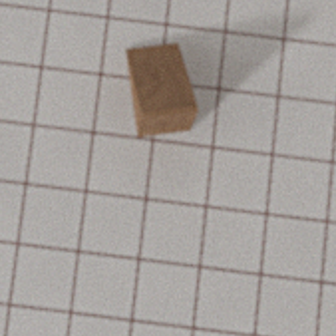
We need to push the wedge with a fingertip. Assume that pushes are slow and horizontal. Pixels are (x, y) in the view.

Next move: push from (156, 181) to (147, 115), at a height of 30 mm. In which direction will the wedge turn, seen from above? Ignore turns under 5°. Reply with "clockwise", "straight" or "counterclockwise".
clockwise

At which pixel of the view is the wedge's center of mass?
(161, 95)

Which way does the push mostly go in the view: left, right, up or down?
up
